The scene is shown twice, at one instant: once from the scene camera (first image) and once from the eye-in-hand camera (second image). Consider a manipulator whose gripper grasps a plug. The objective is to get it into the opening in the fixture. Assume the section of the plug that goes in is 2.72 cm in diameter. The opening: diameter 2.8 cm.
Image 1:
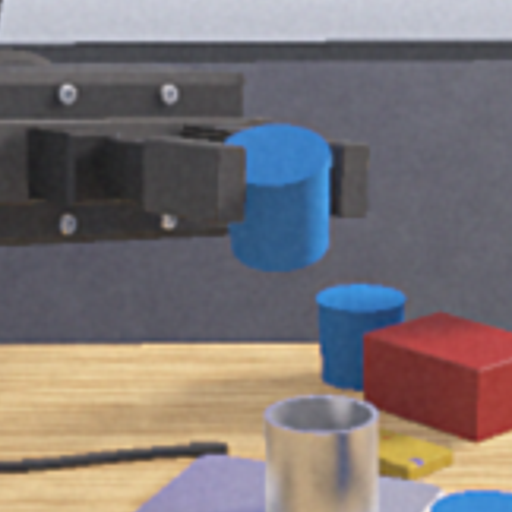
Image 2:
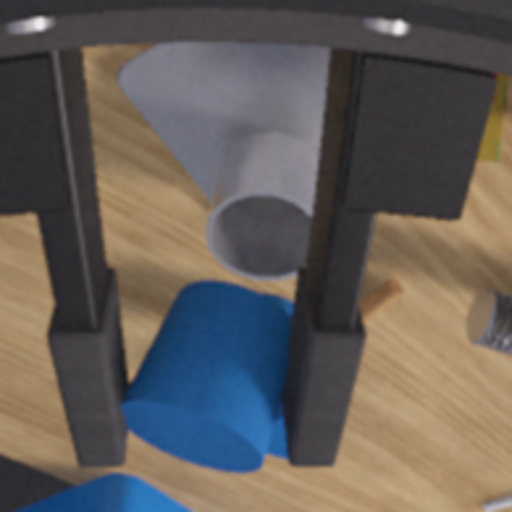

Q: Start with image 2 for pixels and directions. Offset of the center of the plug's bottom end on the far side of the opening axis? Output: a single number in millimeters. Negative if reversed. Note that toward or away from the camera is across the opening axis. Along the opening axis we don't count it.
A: -13.2
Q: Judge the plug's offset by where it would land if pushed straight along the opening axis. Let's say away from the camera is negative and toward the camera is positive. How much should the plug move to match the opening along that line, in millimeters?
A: -13.2 mm
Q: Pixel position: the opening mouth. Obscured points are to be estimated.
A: (264, 238)
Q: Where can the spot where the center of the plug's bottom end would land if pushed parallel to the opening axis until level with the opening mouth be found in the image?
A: (252, 196)
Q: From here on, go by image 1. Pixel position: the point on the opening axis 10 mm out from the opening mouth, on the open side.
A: (321, 379)
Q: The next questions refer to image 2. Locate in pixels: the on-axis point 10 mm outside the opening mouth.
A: (262, 262)
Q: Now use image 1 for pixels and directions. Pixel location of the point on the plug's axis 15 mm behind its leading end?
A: (276, 195)
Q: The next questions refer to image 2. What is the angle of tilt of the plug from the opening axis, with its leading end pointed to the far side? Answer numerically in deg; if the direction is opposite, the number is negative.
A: -13
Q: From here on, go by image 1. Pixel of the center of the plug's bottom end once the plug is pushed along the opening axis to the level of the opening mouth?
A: (280, 403)
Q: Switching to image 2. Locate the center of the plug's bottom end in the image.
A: (236, 319)
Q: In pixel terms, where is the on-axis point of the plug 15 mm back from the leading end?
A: (211, 383)
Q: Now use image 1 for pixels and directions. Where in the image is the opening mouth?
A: (321, 414)
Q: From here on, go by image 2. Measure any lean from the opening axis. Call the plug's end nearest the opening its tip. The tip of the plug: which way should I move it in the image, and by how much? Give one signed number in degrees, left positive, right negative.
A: 12°
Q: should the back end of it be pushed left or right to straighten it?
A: right
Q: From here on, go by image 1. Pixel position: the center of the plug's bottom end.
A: (279, 244)
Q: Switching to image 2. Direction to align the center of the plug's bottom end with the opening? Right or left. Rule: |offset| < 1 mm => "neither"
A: Right
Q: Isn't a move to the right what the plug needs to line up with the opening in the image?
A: Yes
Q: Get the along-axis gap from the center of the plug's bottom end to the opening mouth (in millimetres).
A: 44.5
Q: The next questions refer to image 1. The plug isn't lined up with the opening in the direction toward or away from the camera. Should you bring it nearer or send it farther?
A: Nearer
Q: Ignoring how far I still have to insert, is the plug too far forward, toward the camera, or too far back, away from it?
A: It's too far back.
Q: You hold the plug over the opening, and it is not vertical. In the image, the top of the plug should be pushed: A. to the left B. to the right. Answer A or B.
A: B
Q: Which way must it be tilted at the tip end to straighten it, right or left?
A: left
